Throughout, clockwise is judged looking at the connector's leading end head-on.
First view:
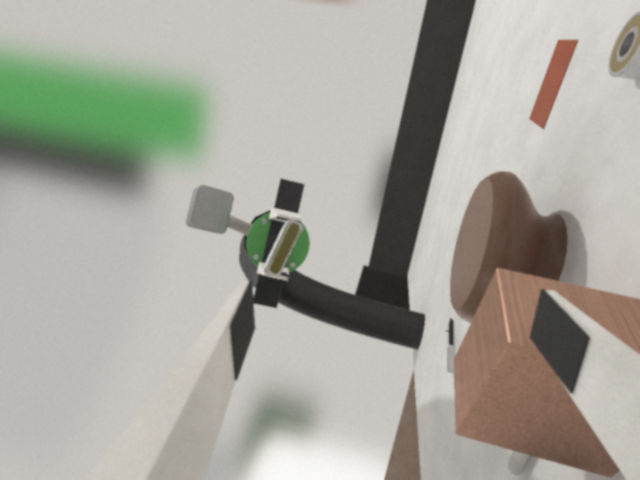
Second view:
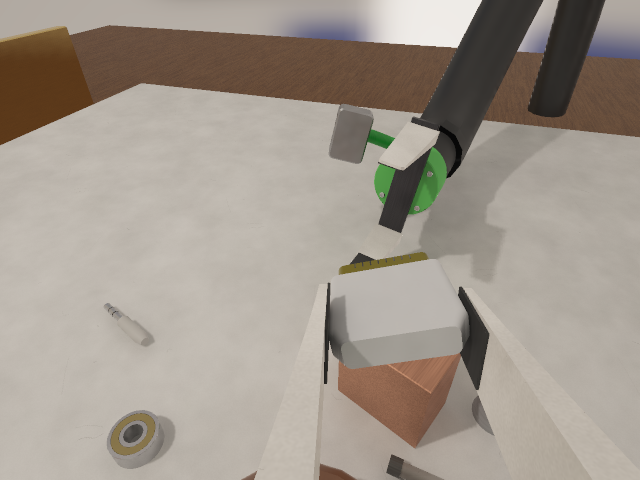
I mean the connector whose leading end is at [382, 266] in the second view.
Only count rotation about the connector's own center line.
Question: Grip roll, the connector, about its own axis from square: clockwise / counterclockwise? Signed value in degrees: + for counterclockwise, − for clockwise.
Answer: -13
